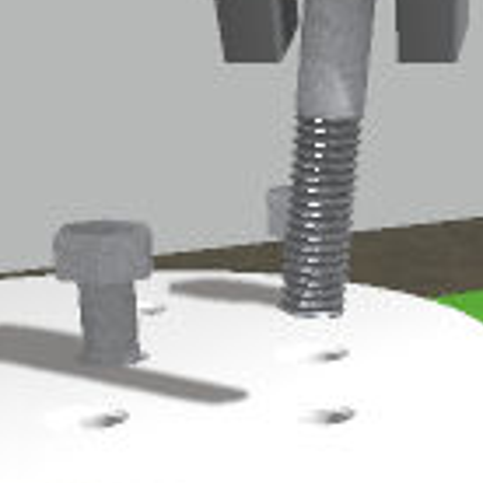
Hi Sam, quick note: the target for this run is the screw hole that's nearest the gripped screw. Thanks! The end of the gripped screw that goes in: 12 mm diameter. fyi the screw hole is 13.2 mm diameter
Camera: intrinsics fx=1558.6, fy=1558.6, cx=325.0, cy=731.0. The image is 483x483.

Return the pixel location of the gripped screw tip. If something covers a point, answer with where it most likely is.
[311, 311]
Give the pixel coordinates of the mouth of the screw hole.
[313, 413]
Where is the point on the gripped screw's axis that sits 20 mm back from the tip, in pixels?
[322, 194]
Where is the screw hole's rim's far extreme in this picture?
[313, 403]
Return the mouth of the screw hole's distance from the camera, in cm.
29.3 cm
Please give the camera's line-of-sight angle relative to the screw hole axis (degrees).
74
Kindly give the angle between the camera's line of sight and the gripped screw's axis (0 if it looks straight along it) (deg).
77
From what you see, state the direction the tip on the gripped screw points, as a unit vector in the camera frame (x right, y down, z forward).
[-0.10, 0.87, 0.48]
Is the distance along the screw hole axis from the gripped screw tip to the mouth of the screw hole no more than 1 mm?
No
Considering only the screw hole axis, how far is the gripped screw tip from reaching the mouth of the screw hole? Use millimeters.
18.6 mm
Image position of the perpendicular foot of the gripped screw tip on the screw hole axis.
[311, 311]
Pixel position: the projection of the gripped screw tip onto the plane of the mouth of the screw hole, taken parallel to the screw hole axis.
[313, 413]
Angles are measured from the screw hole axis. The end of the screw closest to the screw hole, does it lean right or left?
It leans left.
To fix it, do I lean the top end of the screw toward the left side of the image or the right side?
Left side
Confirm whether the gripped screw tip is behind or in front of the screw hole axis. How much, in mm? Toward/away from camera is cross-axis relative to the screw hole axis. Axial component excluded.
Can't tell exactly from this view: somewhere between 2.0 mm in front and 8.0 mm behind. I'd look again from closer, or from another side.
